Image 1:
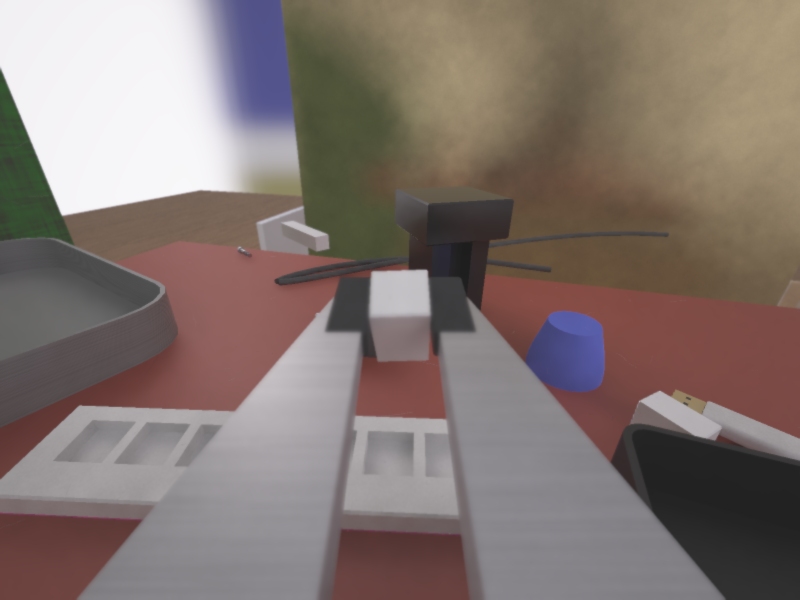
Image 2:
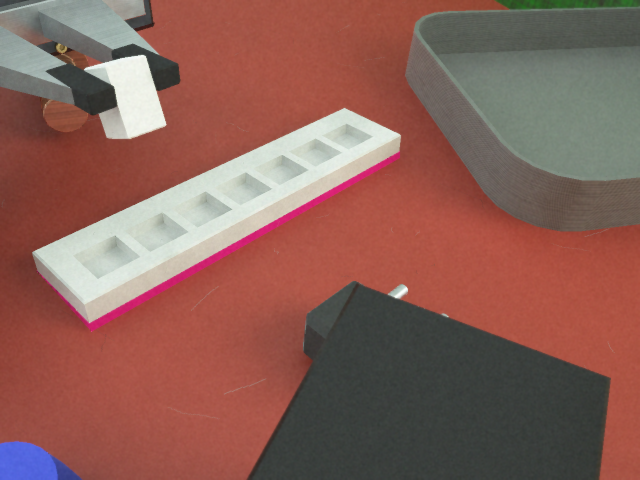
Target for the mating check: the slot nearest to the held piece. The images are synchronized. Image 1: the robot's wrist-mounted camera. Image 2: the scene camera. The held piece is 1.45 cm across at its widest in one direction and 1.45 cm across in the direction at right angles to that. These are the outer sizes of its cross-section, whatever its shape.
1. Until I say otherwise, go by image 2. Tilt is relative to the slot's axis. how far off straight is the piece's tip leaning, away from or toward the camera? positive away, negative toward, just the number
-20°
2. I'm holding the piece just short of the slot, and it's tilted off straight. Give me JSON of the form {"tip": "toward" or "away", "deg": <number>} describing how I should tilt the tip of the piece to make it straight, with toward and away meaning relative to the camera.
{"tip": "away", "deg": 20}
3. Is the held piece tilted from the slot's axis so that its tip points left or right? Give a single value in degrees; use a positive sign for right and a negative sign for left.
8
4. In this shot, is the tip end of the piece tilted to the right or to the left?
It's tilted to the right.
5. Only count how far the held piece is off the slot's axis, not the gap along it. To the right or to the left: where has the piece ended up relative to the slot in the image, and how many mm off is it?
To the left, 1 mm
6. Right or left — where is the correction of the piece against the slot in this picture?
Right
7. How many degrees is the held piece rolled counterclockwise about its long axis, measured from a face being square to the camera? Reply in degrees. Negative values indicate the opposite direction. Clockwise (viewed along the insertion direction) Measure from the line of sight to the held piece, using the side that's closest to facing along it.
28
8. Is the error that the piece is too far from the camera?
No
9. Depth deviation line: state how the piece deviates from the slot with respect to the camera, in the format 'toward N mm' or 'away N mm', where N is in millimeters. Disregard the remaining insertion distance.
toward 7 mm
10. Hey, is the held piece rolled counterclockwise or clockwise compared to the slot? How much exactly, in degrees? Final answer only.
Counterclockwise, 2°
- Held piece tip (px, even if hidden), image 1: [402, 339]
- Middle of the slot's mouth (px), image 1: [389, 452]
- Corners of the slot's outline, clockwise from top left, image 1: [368, 430], [413, 432], [413, 476], [361, 474]
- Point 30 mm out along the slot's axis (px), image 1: [388, 392]
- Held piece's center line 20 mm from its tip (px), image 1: [399, 299]
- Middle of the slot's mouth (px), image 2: [156, 231]
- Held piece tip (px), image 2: [137, 132]
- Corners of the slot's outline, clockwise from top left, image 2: [124, 230], [162, 212], [188, 232], [150, 251]
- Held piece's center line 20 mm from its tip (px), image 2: [117, 72]
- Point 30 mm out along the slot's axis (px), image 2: [145, 164]
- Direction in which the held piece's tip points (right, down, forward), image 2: [0.21, 0.91, 0.36]
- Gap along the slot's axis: 47 mm
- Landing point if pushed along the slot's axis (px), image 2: [155, 242]
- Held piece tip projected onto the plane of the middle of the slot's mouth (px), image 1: [401, 440]
